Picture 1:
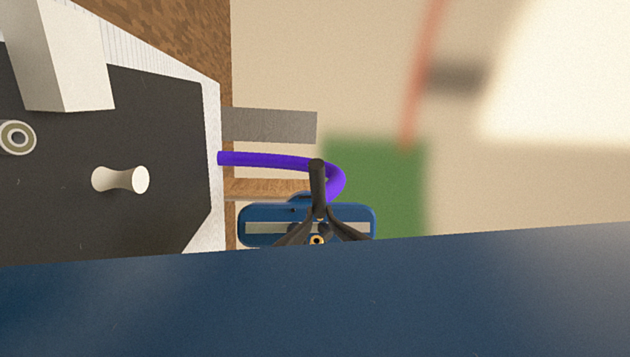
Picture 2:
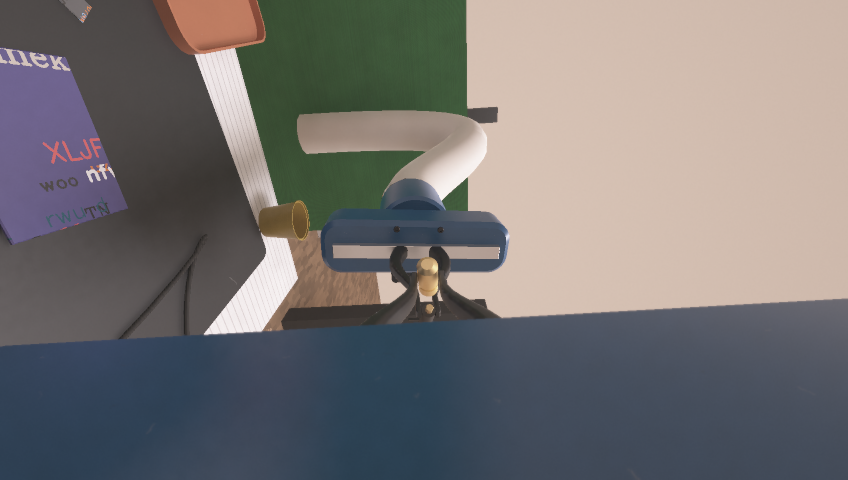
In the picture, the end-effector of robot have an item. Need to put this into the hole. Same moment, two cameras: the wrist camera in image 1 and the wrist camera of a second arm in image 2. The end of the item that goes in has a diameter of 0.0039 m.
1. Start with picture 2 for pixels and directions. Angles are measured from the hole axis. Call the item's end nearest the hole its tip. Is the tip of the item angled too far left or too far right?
Too far right
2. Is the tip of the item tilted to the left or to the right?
The tip is tilted to the right.
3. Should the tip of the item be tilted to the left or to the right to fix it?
The tip should be tilted to the left.
